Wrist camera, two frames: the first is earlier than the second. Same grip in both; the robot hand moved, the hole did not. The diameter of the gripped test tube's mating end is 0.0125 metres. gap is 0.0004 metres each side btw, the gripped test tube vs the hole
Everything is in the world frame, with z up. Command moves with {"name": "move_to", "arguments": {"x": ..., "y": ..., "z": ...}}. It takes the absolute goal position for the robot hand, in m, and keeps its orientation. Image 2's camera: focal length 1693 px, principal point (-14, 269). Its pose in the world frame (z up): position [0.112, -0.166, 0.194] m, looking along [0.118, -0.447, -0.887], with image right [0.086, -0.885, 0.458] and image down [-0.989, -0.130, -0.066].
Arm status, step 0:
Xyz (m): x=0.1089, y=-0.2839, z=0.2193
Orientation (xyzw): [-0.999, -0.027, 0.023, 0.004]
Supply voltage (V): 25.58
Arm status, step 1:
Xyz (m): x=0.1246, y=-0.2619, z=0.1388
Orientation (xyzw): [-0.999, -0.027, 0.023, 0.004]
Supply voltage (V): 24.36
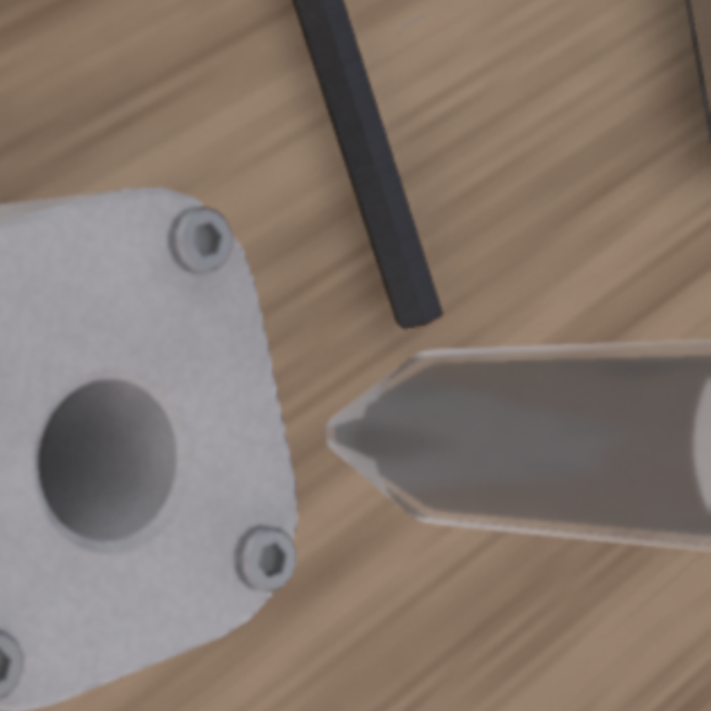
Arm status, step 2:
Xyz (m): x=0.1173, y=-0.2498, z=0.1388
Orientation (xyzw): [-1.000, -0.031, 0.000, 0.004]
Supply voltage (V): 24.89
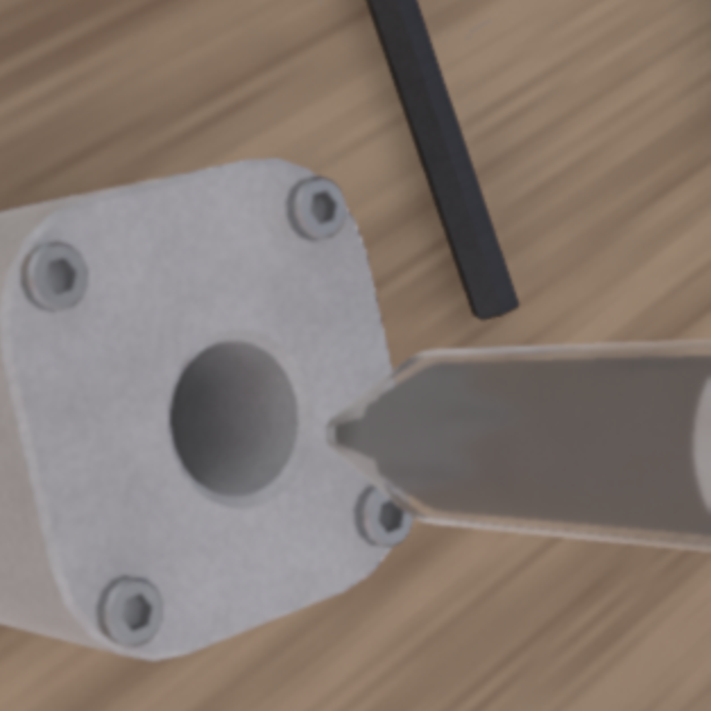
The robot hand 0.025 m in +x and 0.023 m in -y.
{"name": "move_to", "arguments": {"x": 0.1423, "y": -0.2728, "z": 0.1388}}

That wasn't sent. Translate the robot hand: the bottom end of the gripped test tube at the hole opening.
{"name": "move_to", "arguments": {"x": 0.1183, "y": -0.2500, "z": 0.1253}}

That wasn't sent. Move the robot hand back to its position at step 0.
{"name": "move_to", "arguments": {"x": 0.1089, "y": -0.2839, "z": 0.2193}}

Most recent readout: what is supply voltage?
24.89 V
